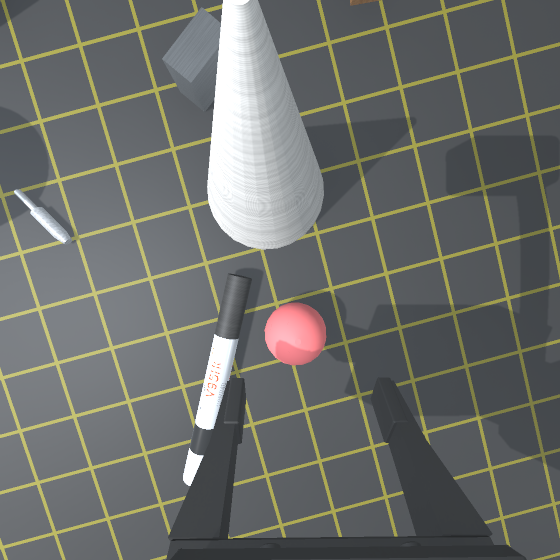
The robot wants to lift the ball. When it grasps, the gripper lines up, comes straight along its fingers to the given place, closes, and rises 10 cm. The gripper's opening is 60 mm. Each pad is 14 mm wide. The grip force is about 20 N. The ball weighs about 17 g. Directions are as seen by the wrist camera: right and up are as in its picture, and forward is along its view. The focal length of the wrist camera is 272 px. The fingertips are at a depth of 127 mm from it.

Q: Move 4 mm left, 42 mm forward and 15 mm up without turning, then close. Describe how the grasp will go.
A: It's held firmly, and lifts cleanly.

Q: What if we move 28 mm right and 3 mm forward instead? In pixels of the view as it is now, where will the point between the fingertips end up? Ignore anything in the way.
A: [366, 385]

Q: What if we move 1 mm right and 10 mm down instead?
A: [312, 409]

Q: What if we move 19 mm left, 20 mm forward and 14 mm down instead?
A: [270, 399]

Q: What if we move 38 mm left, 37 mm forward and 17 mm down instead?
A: [240, 392]

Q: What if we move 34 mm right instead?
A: [381, 388]

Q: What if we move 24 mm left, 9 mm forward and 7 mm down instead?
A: [258, 395]

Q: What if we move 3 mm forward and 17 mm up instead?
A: [308, 350]
